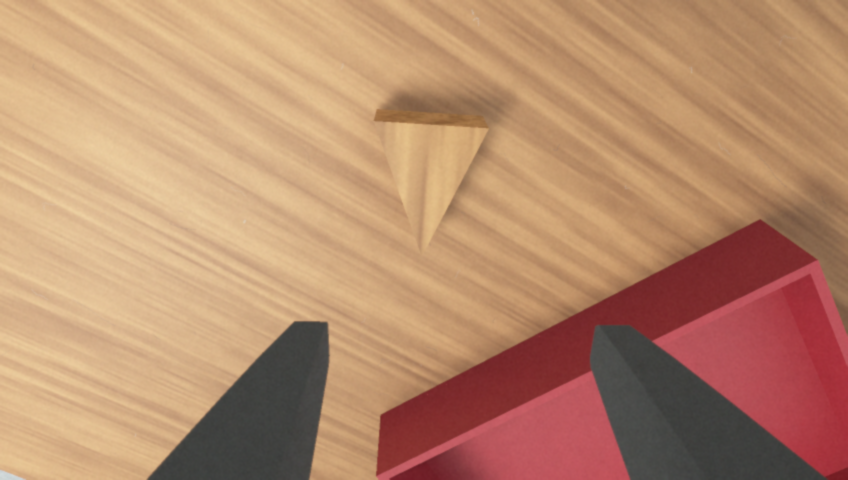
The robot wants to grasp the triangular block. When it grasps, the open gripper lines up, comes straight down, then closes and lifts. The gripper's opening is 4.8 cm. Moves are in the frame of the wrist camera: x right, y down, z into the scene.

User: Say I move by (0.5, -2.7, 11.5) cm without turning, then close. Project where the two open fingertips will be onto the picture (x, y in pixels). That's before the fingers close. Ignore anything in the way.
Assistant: (392, 214) and (519, 217)

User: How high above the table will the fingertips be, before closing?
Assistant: 2.3 cm

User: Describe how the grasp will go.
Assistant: The fingers miss it, and close on air.
